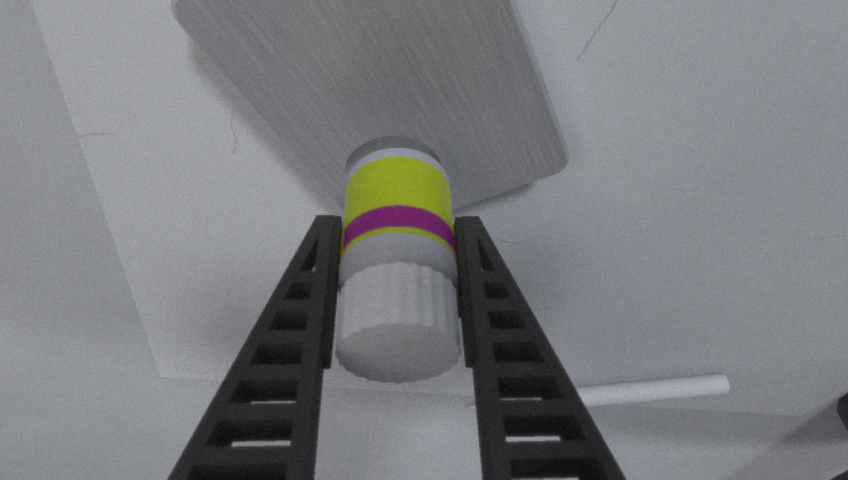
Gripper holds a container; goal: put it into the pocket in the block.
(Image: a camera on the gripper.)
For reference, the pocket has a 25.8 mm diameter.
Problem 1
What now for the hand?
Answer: Shift the container 13.2 mm away from the camera. Then guide it straight in.
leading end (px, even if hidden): [398, 181]
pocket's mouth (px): [394, 174]
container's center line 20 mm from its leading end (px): [398, 250]
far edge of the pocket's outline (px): [394, 208]
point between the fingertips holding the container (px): [398, 223]
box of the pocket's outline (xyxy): [345, 136, 442, 208]
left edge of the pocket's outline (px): [345, 174]
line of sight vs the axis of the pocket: 43°
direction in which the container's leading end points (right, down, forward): [-0.03, -0.76, 0.65]
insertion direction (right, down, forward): [-0.03, -0.76, 0.65]
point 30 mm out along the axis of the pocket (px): [393, 264]
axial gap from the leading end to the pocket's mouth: 16.6 mm
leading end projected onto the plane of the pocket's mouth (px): [398, 134]
